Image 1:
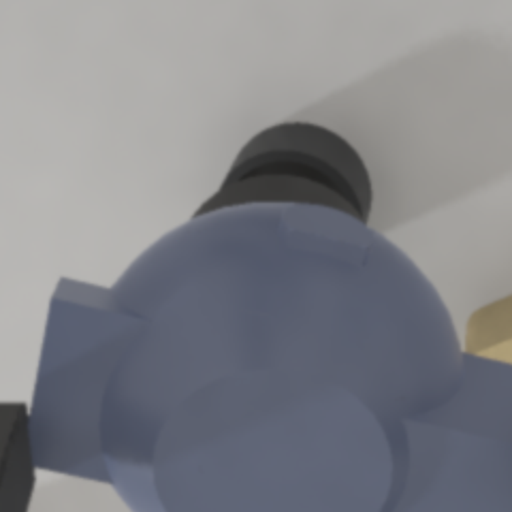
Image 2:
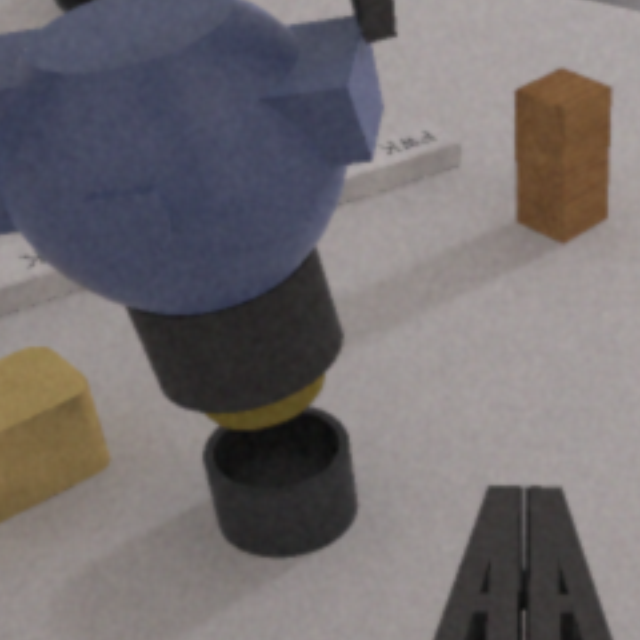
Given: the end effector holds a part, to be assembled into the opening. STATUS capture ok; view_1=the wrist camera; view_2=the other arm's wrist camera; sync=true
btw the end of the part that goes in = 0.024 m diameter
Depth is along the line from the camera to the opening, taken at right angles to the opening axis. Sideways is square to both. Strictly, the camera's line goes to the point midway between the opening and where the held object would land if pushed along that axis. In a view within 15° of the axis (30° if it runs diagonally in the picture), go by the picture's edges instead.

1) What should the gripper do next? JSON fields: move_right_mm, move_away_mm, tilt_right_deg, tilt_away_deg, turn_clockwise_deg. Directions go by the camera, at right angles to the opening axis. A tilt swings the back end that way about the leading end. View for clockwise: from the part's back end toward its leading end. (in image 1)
{"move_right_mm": 0.0, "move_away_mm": 1.1, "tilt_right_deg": -9, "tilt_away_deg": 1, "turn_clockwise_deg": 0}
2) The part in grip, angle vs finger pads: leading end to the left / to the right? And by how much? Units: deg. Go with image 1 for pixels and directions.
0°
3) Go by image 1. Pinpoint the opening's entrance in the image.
[287, 224]
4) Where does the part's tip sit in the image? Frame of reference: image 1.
[277, 250]
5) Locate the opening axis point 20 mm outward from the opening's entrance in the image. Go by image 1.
[270, 268]
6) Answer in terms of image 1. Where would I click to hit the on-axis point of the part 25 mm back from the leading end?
[276, 317]
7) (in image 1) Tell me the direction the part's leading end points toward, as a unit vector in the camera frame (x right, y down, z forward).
[-0.01, -0.58, 0.81]
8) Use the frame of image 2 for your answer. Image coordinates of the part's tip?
[264, 390]
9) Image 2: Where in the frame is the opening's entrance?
[276, 447]
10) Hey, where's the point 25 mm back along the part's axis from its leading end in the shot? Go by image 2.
[221, 274]
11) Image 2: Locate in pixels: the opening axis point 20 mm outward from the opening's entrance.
[260, 362]
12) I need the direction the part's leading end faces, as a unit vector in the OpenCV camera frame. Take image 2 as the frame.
[0.14, 0.71, 0.69]
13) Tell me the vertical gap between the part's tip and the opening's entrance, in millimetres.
14.4
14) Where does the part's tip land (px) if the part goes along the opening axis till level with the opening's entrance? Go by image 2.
[275, 451]
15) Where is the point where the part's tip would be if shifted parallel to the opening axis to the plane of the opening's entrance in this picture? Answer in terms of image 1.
[289, 219]
